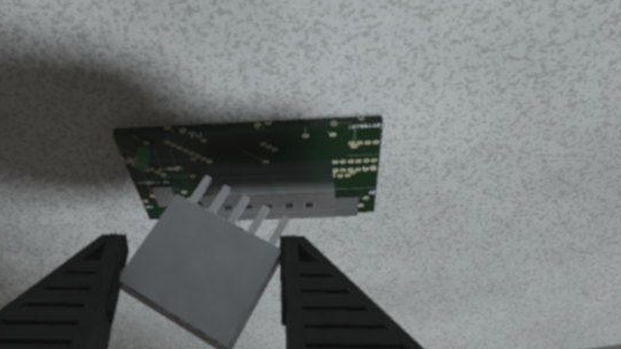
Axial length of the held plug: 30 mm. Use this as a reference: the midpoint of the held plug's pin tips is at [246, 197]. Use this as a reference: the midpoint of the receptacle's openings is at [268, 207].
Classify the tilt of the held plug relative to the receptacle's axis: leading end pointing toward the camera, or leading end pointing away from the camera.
Toward
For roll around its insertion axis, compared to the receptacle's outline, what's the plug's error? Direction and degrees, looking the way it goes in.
Clockwise 5°
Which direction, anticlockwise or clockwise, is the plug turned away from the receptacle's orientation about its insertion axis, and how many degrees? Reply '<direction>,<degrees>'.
clockwise,5
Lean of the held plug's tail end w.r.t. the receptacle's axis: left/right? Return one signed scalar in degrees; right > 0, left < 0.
-29
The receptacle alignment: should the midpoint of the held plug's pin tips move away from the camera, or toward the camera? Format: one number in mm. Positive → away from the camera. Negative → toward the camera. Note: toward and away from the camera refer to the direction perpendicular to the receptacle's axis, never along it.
+14
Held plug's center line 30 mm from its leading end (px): [171, 316]
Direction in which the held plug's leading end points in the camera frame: [0.50, -0.68, 0.53]
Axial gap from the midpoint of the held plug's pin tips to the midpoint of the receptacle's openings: 6 mm
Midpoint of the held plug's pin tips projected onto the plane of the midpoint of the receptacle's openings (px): [247, 176]
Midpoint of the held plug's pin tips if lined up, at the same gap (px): [268, 227]
